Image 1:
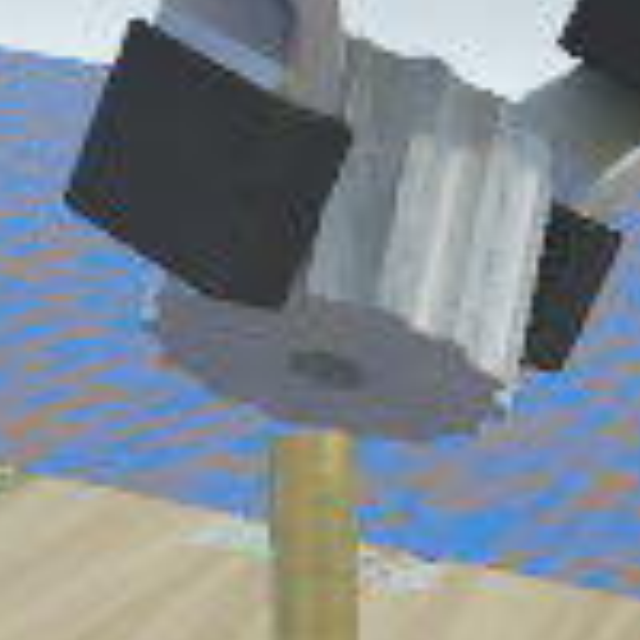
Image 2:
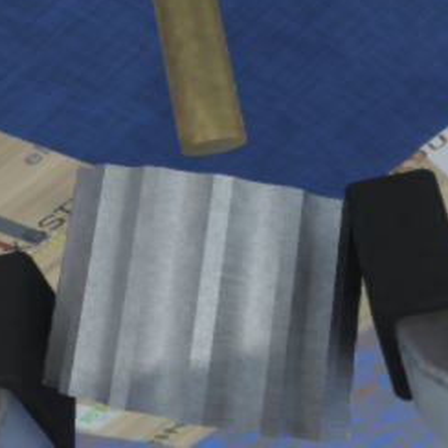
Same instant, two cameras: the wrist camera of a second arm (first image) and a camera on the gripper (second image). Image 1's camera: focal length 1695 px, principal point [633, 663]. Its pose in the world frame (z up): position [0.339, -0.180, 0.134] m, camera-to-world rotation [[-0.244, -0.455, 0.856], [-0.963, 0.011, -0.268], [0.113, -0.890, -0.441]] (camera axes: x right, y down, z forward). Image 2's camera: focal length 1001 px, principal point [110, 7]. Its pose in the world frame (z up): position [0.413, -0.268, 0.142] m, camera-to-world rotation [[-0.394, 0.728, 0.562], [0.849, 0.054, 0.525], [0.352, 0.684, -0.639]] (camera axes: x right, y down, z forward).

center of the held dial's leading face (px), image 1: [327, 370]
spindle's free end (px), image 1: [313, 435]
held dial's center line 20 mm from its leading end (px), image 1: [370, 175]
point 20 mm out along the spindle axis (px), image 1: [312, 215]
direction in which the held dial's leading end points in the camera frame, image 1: [-0.16, 0.96, -0.24]
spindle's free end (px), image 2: [214, 146]
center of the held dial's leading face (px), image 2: [220, 193]
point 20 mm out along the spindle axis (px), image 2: [248, 318]
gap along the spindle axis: 5.8 mm
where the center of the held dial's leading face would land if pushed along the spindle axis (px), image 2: [210, 144]
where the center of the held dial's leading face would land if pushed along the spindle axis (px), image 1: [328, 435]
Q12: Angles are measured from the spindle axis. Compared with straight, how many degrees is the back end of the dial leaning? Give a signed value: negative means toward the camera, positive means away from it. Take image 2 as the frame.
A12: +2°
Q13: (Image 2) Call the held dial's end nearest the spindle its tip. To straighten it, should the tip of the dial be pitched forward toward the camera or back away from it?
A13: The tip should be pitched back away from the camera.
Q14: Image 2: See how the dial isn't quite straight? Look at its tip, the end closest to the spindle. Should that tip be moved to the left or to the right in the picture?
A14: Left
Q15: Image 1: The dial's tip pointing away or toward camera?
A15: toward
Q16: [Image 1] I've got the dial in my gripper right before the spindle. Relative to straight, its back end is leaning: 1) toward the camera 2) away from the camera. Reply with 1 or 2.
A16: 2
